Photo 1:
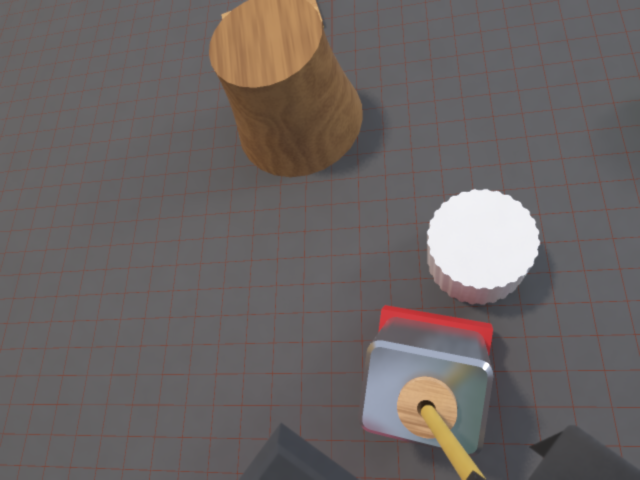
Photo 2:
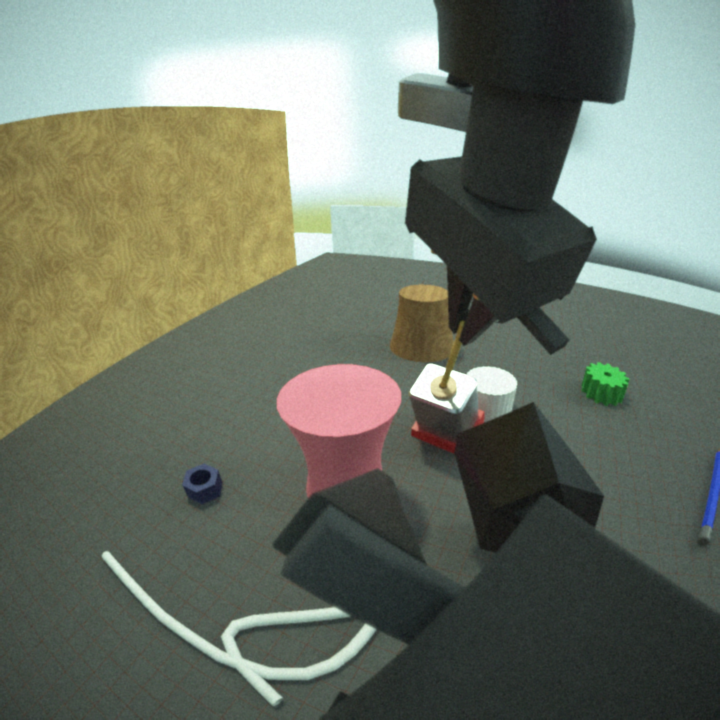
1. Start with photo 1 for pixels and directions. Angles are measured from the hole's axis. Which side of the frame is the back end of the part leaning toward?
Right
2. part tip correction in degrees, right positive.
17
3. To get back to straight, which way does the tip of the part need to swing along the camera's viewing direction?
Toward the camera
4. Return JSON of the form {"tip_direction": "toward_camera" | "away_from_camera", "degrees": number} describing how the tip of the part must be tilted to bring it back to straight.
{"tip_direction": "toward_camera", "degrees": 4}
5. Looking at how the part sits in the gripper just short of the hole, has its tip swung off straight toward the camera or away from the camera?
Its tip has swung 4° away from the camera.
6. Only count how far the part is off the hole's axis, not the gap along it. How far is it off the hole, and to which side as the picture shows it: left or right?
1 mm to the right
